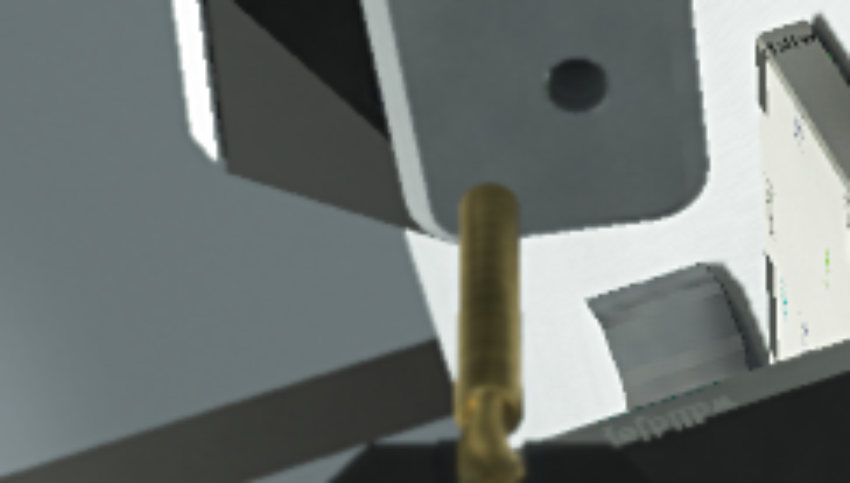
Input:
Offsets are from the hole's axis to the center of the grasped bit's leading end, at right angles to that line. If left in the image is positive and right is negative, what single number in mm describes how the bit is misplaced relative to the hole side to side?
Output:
+7.0 mm
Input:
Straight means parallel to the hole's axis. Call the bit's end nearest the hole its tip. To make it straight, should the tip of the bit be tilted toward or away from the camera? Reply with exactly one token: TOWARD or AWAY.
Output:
TOWARD
